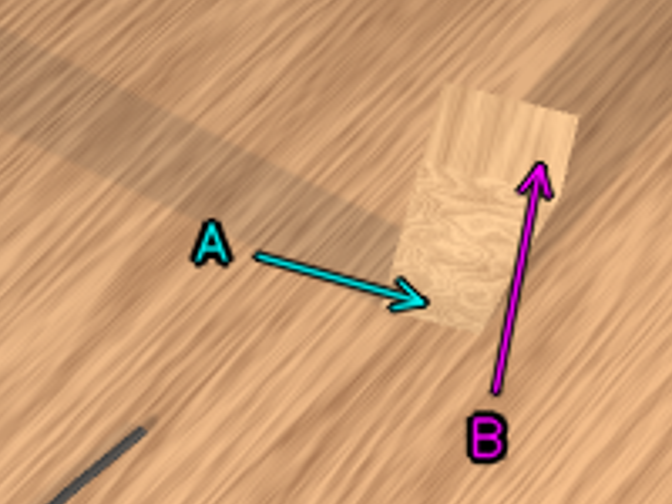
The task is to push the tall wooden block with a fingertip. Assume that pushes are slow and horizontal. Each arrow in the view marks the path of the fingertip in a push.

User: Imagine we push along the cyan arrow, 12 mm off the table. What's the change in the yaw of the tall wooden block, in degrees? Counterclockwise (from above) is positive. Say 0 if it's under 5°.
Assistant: 27

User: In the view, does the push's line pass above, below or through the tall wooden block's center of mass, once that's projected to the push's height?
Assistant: Below it

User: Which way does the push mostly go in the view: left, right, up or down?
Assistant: right

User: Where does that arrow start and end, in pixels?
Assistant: From (257, 256) to (422, 302)
